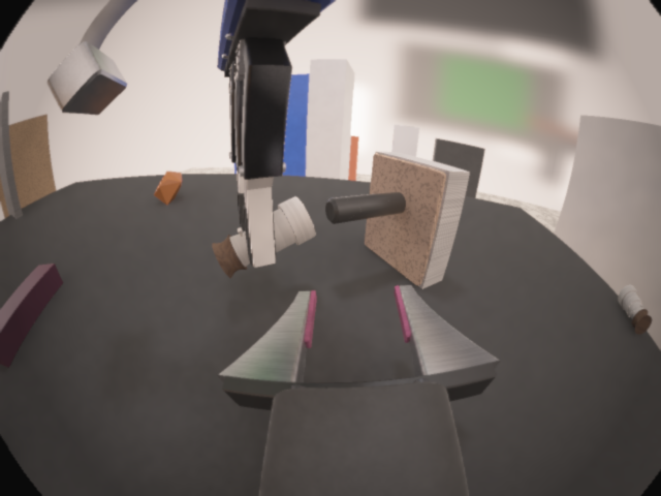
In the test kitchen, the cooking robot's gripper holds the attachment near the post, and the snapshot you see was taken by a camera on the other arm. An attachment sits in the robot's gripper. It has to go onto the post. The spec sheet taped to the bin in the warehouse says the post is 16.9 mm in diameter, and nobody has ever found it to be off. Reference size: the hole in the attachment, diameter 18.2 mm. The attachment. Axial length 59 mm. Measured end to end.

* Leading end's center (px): (304, 216)
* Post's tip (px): (329, 211)
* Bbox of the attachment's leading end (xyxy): [294, 196, 315, 236]
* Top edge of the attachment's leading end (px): (295, 196)
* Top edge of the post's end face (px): (328, 201)
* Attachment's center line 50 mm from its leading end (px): (234, 254)
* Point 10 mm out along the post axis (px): (315, 213)
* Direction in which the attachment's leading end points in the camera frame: [0.84, -0.47, 0.27]
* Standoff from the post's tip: 15 mm
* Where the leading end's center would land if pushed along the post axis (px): (326, 213)
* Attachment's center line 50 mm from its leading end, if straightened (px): (225, 229)

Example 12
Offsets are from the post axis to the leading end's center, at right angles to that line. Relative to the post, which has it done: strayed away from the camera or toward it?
away

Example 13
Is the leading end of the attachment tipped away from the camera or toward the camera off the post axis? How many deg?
Toward, 8°

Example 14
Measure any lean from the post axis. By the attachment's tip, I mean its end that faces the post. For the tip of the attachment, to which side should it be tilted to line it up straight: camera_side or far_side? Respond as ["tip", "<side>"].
["tip", "far_side"]

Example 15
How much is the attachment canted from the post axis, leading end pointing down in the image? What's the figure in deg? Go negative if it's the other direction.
-18

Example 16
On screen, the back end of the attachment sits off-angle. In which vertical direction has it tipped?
Down
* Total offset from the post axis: 5 mm
